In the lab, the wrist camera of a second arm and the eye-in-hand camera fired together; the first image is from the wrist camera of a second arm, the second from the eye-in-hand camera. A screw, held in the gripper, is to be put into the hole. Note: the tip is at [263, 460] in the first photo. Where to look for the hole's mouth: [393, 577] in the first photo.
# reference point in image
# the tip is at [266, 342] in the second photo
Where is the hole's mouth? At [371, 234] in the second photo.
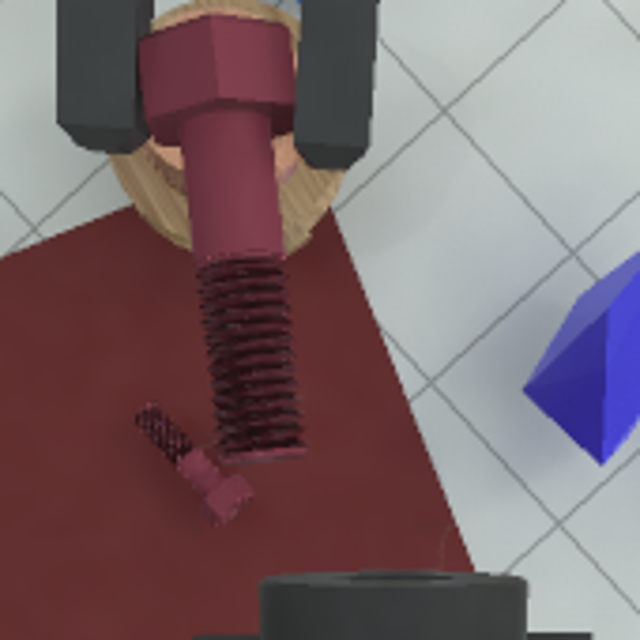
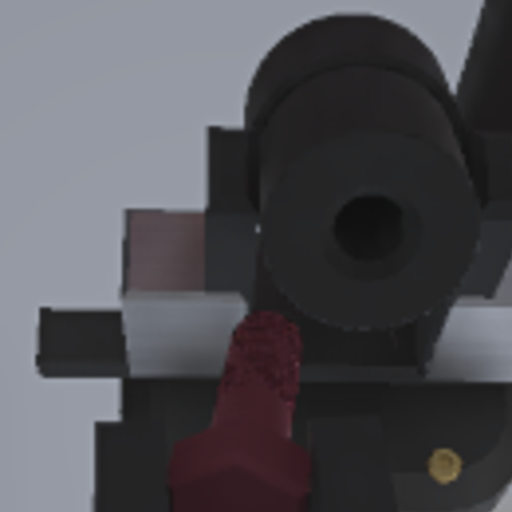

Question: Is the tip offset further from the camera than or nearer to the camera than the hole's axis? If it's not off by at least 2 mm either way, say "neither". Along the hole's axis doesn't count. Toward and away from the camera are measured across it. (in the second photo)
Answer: further
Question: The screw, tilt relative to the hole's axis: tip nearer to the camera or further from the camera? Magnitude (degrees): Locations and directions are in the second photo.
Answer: 2.9° further
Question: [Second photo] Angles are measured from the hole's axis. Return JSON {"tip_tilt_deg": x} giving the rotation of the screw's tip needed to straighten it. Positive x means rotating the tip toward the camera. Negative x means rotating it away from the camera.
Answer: {"tip_tilt_deg": 2.9}
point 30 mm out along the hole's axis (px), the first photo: [392, 246]
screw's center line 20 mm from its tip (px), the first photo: [236, 223]
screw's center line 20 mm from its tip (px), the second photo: [249, 436]
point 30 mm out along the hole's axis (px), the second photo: [398, 369]
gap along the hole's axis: 10.6 mm
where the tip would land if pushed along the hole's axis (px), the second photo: [264, 297]
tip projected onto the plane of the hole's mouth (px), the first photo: [264, 584]
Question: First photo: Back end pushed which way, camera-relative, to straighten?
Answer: Toward the camera.
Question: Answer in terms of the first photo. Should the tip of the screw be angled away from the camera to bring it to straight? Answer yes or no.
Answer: yes
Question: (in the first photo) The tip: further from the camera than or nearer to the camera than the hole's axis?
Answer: nearer
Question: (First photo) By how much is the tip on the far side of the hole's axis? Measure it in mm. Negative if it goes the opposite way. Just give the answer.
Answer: -8.5
